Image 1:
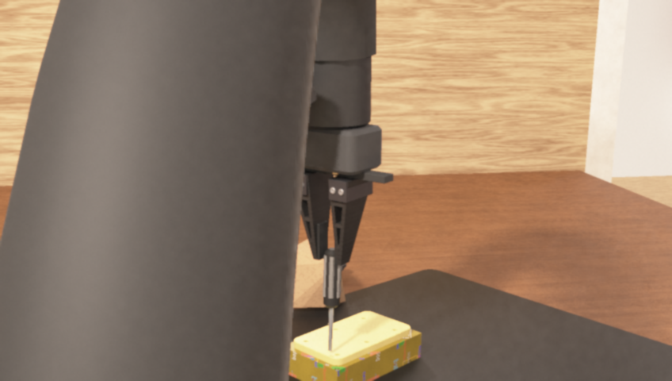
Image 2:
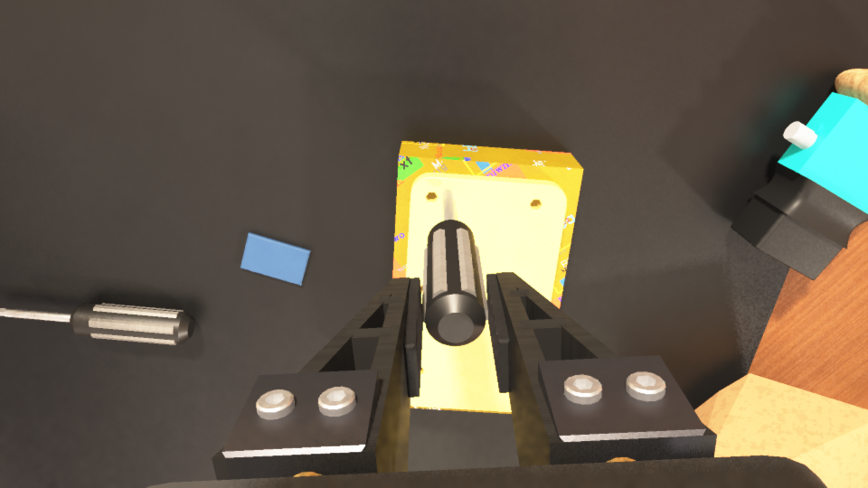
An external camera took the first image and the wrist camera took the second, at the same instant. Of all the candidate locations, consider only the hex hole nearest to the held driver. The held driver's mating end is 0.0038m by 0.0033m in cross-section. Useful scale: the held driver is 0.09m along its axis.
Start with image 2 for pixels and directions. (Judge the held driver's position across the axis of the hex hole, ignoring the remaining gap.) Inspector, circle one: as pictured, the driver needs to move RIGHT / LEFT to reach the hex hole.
Left
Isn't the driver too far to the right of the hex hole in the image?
Yes
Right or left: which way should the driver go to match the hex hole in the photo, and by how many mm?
Left, 6 mm
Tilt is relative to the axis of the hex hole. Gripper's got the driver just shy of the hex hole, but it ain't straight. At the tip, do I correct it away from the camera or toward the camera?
Away
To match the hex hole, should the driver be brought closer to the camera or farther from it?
Farther
